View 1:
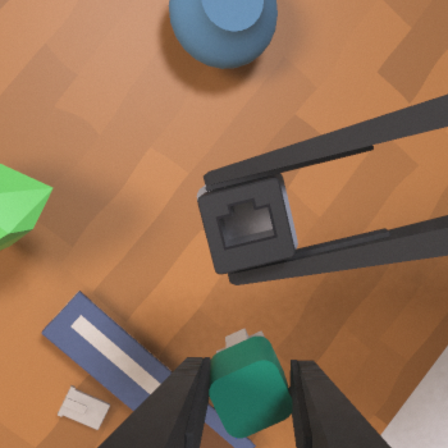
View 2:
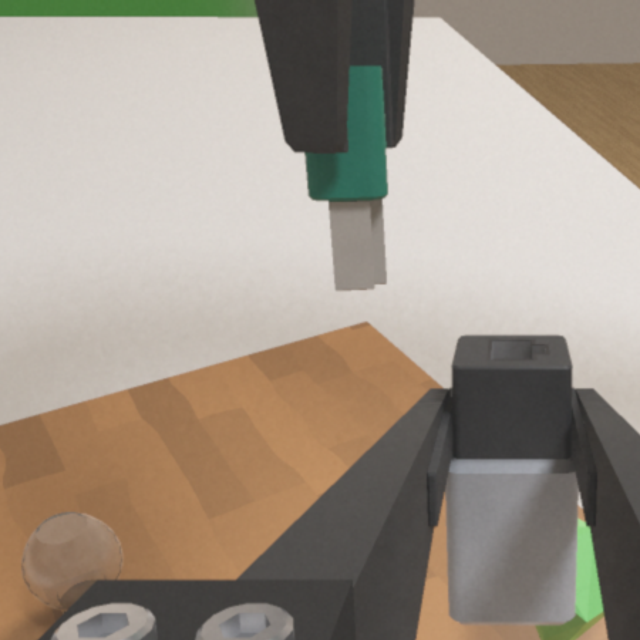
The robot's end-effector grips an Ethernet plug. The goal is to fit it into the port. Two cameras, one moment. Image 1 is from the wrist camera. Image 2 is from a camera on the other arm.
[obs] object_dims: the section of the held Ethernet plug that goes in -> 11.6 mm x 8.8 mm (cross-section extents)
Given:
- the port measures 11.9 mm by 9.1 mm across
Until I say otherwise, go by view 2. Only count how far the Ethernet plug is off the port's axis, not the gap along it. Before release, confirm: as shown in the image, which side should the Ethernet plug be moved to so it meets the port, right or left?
Right
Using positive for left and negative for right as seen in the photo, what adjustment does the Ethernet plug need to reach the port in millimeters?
-26.6 mm
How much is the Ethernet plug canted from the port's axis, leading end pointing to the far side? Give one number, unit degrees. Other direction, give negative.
3
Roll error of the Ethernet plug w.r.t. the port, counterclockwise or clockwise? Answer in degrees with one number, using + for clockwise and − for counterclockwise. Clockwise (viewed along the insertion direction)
-11
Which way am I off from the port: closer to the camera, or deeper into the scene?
Deeper into the scene.
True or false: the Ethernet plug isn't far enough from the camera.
False
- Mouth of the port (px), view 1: [246, 227]
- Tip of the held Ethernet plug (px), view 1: [244, 352]
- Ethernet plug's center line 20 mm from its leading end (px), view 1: [248, 376]
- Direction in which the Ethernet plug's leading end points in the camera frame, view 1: [-0.03, -0.22, 0.97]
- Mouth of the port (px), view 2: [511, 349]
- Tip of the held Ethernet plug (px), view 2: [354, 282]
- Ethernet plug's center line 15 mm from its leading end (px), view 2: [348, 195]
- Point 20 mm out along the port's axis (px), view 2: [511, 231]
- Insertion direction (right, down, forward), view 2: [0.00, 0.95, 0.31]
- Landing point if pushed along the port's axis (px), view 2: [358, 338]
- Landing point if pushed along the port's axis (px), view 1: [245, 342]
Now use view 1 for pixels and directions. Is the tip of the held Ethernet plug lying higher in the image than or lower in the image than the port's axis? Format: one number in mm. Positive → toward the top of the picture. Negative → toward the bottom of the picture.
-28.3
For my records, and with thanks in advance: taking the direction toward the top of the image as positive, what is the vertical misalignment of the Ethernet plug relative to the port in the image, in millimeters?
-28.3 mm
